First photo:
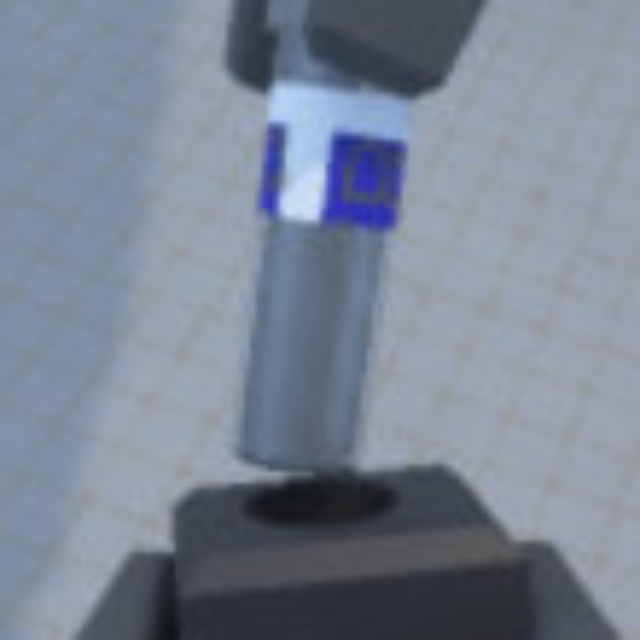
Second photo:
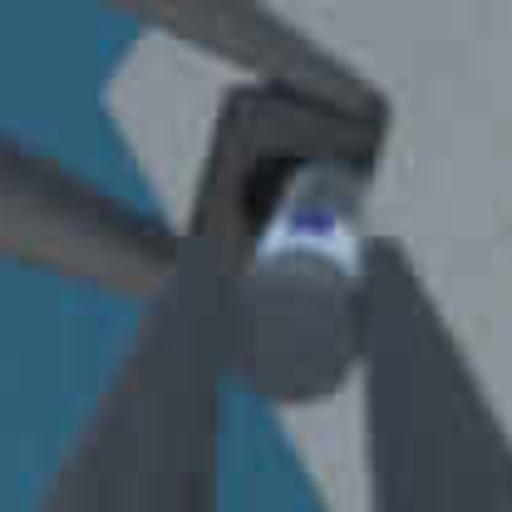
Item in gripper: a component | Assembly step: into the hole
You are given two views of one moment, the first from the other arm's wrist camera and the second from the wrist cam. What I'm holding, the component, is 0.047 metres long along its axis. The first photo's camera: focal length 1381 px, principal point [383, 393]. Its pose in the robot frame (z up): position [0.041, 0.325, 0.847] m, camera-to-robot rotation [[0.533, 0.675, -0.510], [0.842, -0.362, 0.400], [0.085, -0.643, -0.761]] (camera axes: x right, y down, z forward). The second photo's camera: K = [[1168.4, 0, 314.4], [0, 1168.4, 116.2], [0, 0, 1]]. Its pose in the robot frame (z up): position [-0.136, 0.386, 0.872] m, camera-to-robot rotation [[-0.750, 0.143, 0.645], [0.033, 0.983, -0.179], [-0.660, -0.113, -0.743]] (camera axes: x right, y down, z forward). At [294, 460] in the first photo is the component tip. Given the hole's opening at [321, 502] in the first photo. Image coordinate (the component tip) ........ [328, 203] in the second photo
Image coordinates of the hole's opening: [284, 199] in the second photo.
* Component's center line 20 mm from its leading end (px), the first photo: [322, 251]
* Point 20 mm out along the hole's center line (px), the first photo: [307, 284]
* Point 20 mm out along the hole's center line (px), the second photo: [265, 216]
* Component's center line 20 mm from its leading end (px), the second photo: [314, 252]
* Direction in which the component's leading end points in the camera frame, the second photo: [0.11, -0.24, 0.96]
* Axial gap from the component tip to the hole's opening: 2.2 mm
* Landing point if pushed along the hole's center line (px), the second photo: [330, 201]
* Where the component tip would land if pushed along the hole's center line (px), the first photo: [296, 483]

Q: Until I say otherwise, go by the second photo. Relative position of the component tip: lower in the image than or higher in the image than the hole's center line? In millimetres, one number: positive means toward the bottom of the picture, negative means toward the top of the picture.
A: 0.3

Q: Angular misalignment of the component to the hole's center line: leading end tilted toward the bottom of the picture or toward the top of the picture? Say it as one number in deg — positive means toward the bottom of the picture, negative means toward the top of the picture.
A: -11.7

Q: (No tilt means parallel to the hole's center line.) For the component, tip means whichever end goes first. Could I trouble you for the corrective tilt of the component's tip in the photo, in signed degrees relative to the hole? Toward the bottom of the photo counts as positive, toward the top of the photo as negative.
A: +11.7°

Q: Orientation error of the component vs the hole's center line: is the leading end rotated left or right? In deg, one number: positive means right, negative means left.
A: 0.7

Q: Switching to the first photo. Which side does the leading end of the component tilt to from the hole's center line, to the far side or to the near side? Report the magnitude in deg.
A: 3.7° to the near side

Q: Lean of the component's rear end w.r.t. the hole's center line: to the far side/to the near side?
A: Far side
